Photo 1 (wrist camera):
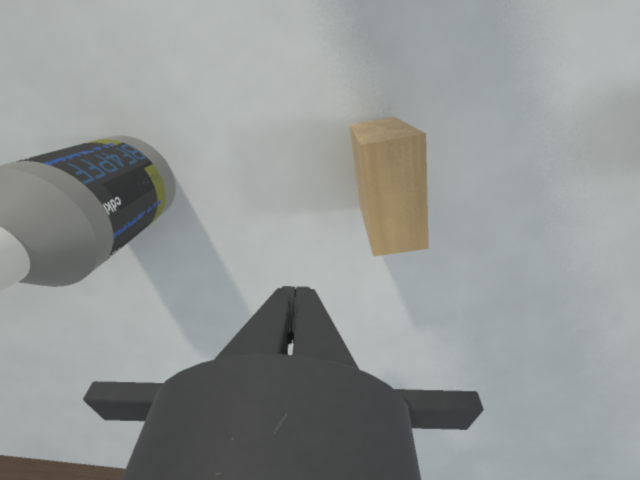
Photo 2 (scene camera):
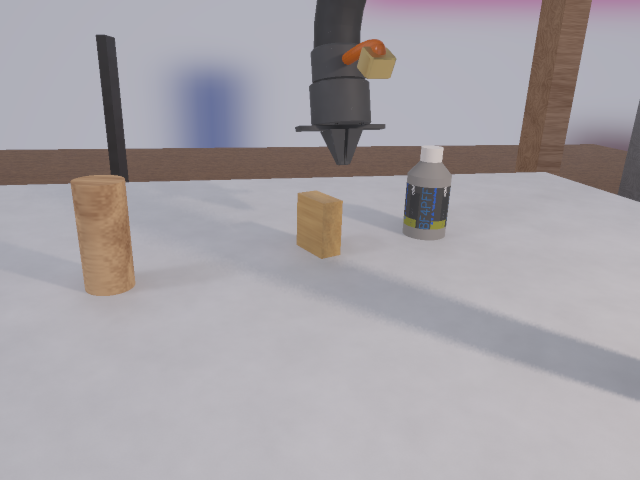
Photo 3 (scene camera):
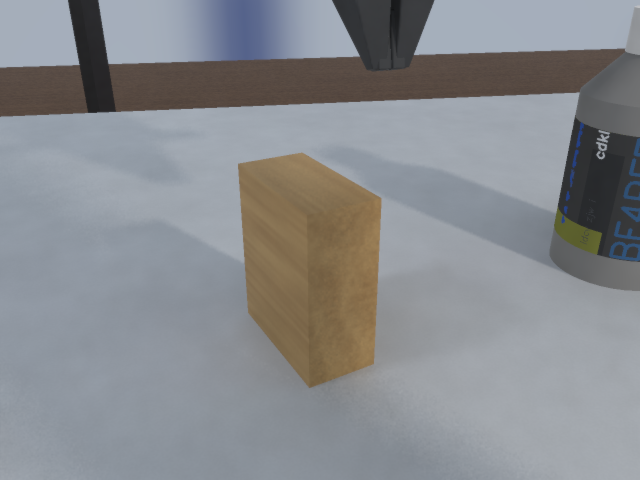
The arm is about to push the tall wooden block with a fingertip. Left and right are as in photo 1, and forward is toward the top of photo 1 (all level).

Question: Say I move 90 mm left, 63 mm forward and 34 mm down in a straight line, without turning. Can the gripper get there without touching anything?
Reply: No
